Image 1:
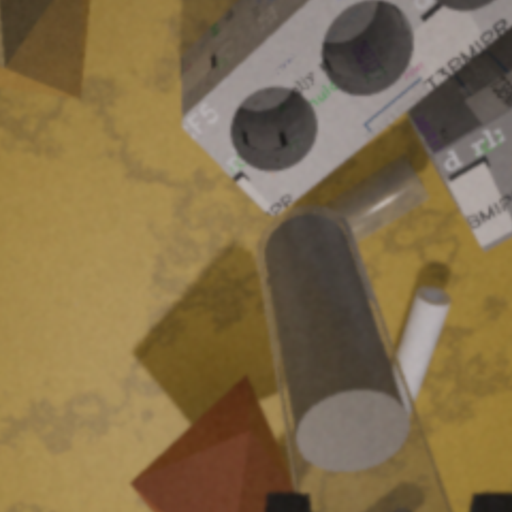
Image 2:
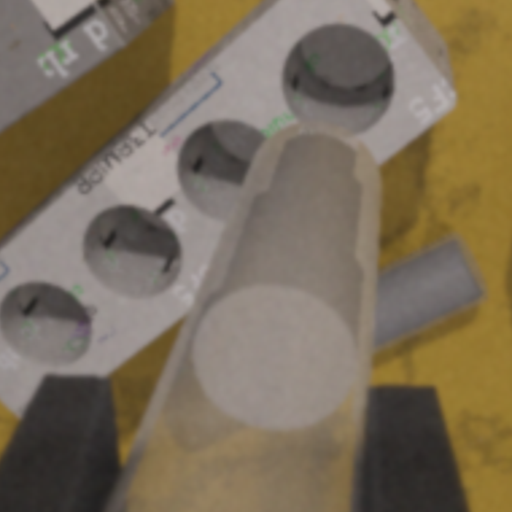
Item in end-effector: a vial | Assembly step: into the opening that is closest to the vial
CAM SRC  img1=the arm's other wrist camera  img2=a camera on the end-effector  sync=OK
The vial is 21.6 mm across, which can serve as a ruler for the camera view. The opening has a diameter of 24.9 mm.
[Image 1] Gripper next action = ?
It's lined up and straight, so push it straight in.
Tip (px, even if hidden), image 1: [305, 247]
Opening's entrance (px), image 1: [274, 130]
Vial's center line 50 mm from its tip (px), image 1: [344, 400]
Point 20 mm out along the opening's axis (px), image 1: [282, 161]
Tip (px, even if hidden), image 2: [314, 185]
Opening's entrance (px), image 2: [338, 82]
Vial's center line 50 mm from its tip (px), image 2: [281, 327]
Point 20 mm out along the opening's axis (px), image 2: [332, 106]
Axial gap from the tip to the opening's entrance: 65.4 mm
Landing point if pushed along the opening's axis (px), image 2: [337, 85]
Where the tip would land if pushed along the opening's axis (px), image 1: [274, 128]
